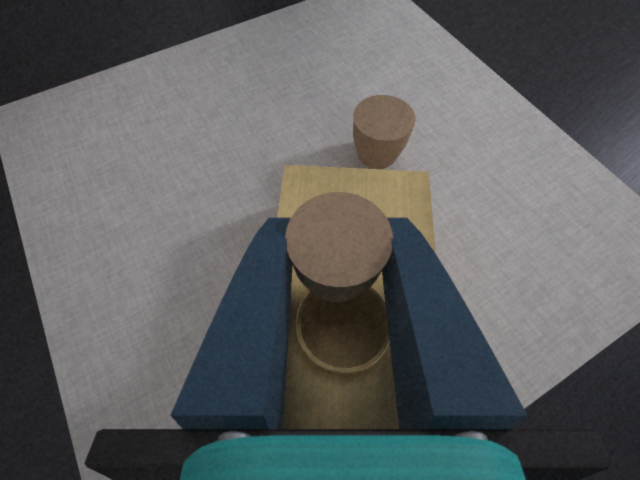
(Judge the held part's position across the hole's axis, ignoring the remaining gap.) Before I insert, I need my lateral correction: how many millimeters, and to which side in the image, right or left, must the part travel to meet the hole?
5 mm, right
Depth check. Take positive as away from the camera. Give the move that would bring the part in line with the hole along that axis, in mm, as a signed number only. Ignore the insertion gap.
-16
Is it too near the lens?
No
